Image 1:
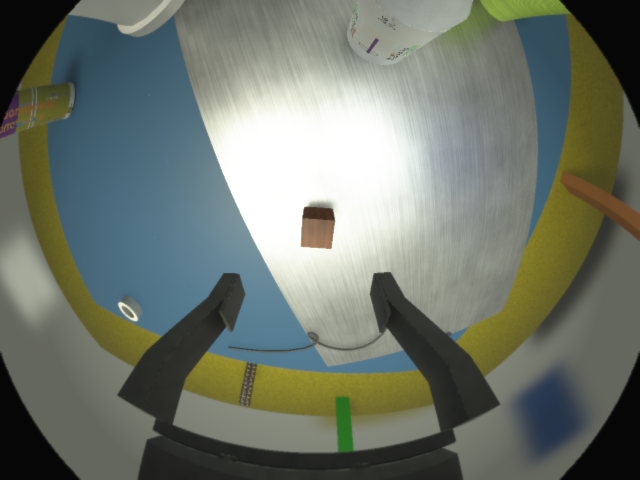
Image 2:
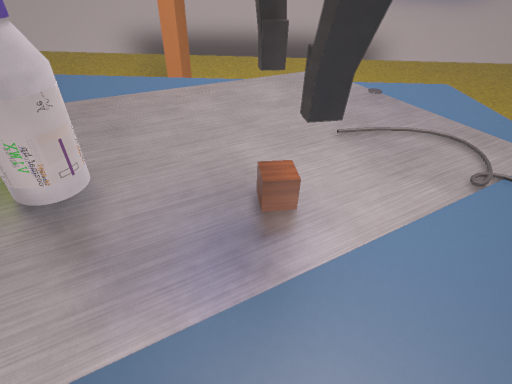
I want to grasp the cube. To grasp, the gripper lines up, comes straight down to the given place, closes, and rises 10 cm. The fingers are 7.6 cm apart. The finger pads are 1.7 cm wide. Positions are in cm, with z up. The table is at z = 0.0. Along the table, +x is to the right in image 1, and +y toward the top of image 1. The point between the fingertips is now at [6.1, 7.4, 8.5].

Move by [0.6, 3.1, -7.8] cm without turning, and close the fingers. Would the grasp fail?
Yes

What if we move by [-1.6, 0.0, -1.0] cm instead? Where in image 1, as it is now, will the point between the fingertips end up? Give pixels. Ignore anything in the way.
[279, 274]

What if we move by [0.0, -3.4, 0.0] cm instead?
[308, 322]

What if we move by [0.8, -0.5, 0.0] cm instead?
[320, 291]

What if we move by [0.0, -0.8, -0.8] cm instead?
[307, 286]

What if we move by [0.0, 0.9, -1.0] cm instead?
[306, 262]

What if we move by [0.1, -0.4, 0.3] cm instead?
[307, 294]

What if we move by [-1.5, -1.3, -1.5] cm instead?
[284, 284]

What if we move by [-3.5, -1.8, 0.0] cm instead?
[253, 304]
